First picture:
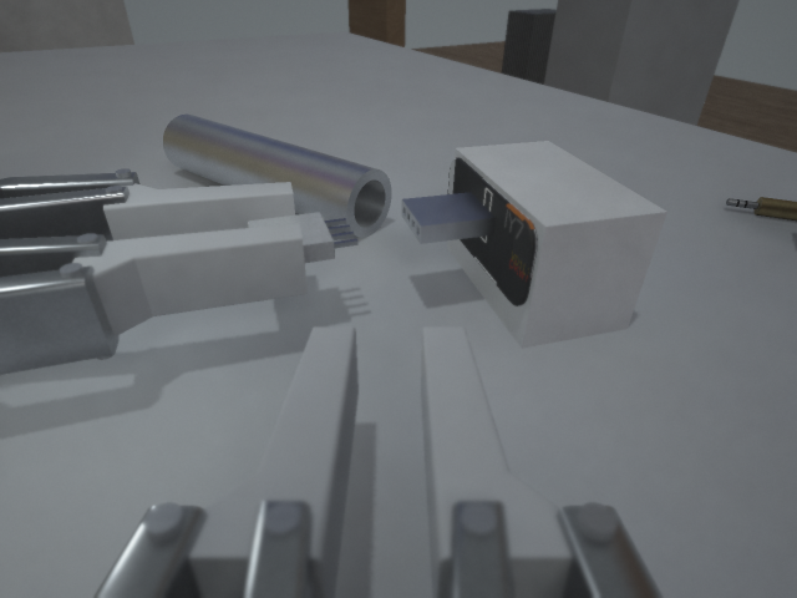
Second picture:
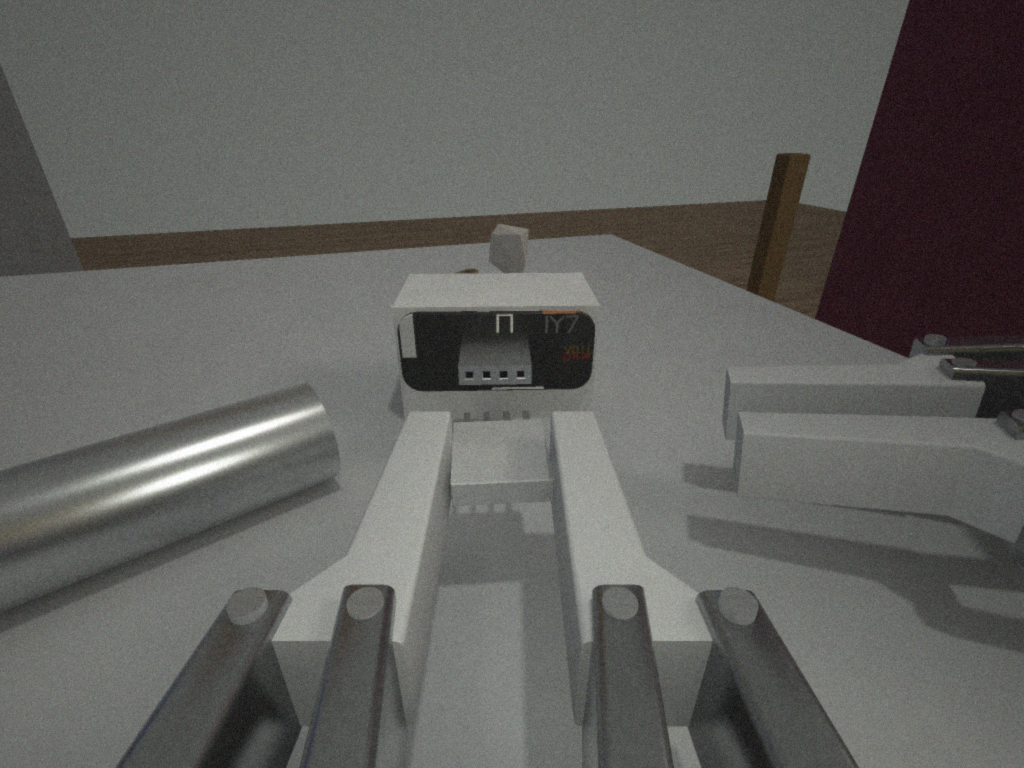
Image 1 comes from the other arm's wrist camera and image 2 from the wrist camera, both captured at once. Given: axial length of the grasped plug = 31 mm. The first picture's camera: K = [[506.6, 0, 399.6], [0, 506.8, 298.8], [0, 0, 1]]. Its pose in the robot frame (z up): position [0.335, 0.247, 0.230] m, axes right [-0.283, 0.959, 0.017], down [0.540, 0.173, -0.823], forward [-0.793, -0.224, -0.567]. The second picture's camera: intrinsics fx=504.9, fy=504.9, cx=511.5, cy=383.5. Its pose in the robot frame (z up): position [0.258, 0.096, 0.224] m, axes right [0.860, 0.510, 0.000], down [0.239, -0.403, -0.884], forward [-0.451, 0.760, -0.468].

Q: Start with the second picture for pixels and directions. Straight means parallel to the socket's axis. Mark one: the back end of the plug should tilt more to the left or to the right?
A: left
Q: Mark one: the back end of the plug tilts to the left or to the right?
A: right
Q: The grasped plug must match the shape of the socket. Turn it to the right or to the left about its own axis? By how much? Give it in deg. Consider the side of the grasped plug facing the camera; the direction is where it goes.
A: 0.0 degrees
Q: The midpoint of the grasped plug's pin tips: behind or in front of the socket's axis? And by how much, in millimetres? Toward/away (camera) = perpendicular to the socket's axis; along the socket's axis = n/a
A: 1 mm behind
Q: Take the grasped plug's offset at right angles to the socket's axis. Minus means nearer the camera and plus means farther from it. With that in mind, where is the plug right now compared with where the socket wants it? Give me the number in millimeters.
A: +1 mm
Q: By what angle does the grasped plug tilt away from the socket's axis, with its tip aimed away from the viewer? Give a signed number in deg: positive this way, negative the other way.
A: -0.2
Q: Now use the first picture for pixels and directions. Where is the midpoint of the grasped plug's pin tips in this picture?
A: x=351, y=231
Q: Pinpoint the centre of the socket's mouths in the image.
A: x=410, y=220
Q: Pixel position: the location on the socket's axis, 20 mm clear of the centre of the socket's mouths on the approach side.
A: x=351, y=227
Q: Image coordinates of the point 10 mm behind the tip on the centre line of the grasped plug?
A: x=321, y=235
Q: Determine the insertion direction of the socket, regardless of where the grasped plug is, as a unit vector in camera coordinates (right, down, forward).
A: [0.96, -0.14, 0.24]
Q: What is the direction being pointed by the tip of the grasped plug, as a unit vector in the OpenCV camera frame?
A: [0.95, -0.17, 0.27]
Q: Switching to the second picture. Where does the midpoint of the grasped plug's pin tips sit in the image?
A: x=496, y=413
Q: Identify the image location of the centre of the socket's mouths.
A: x=495, y=375
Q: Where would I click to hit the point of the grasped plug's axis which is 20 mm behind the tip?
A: x=500, y=460
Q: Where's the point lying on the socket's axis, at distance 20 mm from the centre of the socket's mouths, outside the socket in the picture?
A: x=495, y=409
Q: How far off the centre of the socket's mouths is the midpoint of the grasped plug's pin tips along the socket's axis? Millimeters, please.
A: 20 mm
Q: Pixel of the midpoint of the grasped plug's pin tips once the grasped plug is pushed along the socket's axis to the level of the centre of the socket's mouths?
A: x=496, y=378
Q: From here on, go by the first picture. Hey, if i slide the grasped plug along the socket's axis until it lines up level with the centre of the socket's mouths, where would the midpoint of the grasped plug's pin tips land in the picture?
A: x=410, y=224
